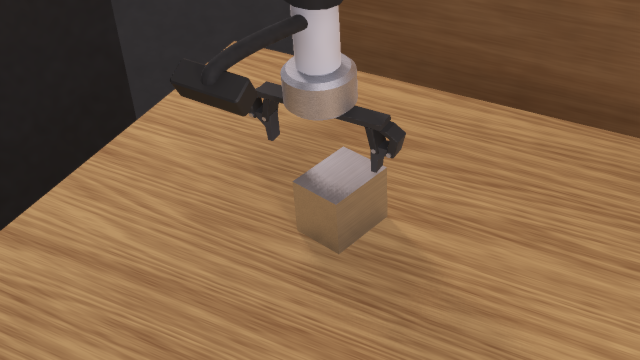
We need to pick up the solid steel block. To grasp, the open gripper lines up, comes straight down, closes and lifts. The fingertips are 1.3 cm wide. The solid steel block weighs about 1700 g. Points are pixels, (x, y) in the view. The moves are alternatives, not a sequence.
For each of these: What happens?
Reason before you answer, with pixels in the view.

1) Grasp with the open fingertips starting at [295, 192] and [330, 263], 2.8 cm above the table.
Way in: clear.
The fingers overlap it by 3.1 cm from their tips.
They meet a corner or a slope.
That's too steep for friction to hold.
Answer: It slips out of the fingers as they lift.

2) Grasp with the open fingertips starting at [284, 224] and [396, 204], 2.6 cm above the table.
Way in: clear.
The fingers overlap it by 3.3 cm from their tips.
They meet a corner or a slope.
That's too steep for friction to hold.
Answer: It slips out of the fingers as they lift.
